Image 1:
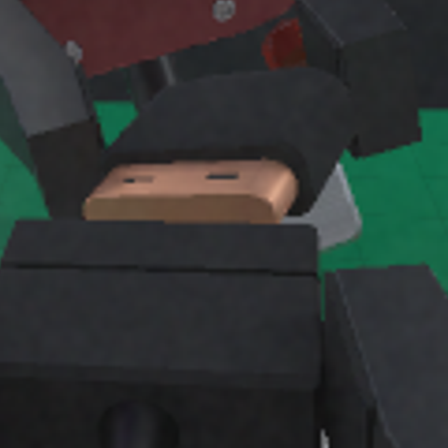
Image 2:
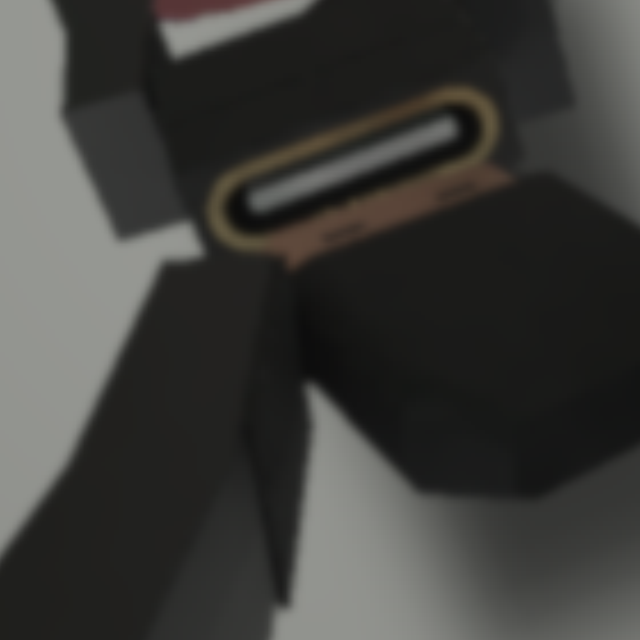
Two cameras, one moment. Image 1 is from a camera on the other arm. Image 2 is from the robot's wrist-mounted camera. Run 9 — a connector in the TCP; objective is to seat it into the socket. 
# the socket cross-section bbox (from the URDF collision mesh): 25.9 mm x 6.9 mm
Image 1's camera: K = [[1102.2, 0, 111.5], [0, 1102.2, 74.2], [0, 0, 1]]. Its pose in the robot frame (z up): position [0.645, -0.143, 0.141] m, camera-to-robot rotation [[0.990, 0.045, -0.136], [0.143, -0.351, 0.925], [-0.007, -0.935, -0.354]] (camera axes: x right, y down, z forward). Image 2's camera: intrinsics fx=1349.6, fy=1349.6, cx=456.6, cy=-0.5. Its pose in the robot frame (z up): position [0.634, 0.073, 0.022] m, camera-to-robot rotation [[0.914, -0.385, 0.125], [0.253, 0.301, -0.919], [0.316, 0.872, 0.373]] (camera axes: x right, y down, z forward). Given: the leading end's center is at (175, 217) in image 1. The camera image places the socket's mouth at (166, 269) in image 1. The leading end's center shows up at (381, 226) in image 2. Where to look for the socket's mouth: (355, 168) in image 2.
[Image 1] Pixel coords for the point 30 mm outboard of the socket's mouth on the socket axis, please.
(188, 134)

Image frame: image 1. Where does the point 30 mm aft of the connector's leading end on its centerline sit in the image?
(262, 99)

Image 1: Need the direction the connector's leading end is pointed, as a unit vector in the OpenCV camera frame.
[-0.44, 0.44, -0.78]

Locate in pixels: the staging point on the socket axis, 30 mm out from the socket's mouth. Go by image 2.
(442, 367)

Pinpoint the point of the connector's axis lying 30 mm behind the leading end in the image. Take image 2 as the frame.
(607, 401)

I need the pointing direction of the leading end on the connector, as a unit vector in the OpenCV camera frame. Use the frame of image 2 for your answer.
[-0.56, -0.27, 0.78]

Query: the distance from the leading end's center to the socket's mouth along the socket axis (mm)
10.2 mm

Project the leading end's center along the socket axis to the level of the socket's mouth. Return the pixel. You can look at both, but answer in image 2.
(356, 169)

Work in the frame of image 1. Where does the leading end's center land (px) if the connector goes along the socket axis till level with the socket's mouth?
(166, 269)

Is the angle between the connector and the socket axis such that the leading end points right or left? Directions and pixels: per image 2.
left

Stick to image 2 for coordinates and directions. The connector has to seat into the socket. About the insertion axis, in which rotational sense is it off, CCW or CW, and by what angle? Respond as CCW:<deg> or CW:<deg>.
CW:14

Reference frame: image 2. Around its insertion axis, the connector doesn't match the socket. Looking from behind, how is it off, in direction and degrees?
Clockwise by 14°

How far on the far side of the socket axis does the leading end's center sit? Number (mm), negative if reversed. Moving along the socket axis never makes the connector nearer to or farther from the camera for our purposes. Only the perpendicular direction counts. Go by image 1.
-0.1
